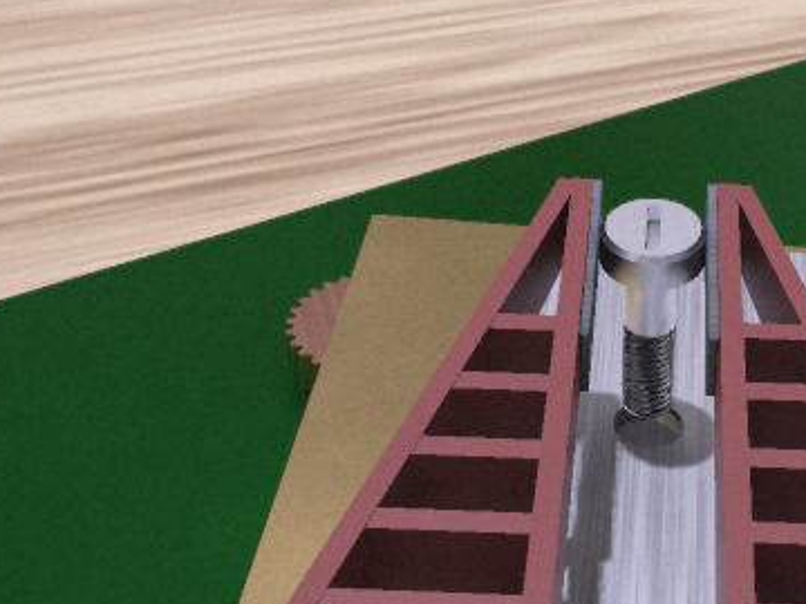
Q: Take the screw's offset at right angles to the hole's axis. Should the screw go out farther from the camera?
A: No
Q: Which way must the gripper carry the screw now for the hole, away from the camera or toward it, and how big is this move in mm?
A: Toward the camera, 3.4 mm.
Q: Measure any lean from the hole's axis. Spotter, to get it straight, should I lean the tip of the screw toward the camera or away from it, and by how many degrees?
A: Toward the camera, 4.3°
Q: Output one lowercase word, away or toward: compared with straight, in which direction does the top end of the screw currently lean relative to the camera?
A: toward
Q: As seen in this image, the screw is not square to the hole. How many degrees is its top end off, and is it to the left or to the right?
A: 2.1 degrees, to the left
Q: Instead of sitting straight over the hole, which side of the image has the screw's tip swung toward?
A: Right
